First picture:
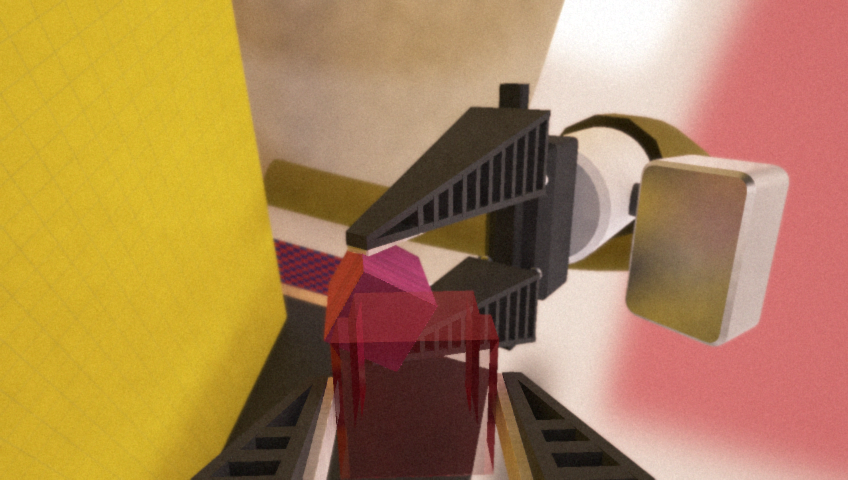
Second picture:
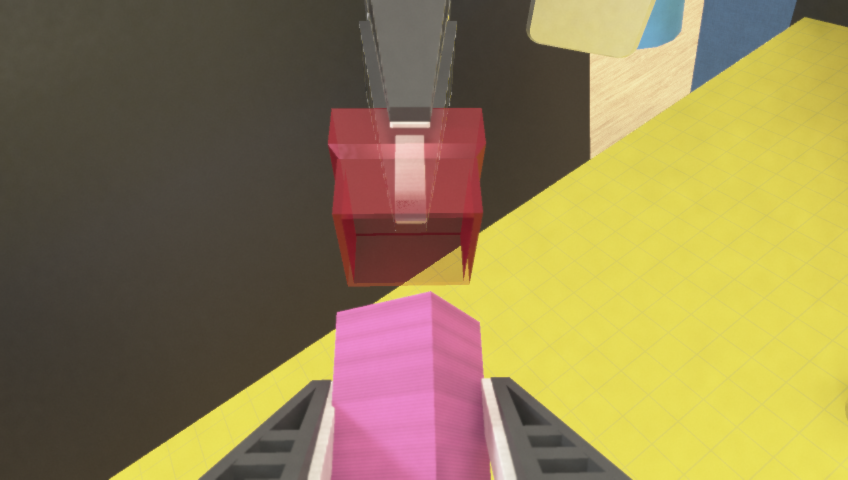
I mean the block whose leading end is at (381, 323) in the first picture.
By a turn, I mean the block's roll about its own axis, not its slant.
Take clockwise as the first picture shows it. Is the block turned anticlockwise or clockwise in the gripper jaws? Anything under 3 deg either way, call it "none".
Clockwise

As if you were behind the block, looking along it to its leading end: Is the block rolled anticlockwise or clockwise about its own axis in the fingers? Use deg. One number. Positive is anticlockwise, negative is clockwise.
31.0
